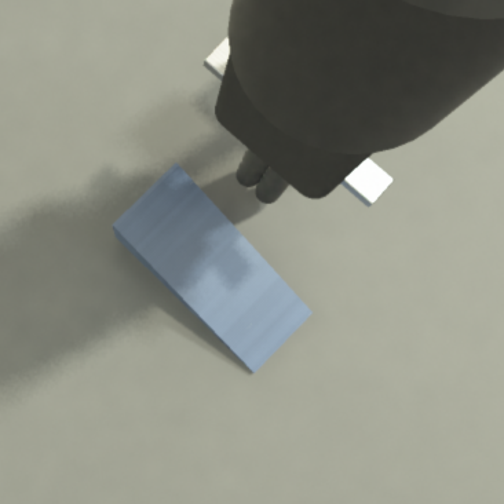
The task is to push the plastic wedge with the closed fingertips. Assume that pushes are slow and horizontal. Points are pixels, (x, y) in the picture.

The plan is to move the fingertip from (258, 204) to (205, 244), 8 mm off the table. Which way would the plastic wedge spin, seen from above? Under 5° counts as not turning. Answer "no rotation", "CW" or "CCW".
no rotation

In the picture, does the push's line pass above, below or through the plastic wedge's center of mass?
Through it

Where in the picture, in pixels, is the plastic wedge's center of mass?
(195, 252)

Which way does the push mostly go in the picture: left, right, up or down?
left
